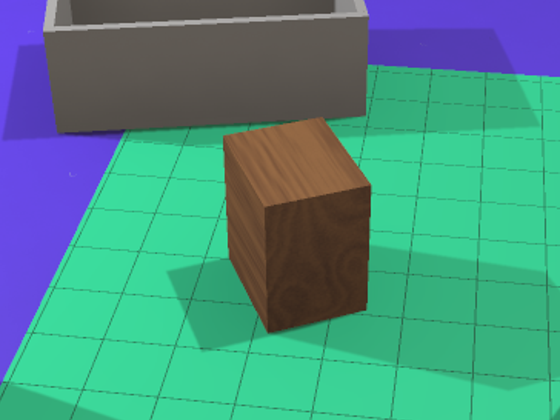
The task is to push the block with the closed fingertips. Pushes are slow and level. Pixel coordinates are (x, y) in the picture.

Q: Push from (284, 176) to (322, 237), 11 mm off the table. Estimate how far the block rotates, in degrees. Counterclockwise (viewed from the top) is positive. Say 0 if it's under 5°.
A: -36

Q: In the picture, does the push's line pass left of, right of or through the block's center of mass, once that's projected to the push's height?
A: Right of it

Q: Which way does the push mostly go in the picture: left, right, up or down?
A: down
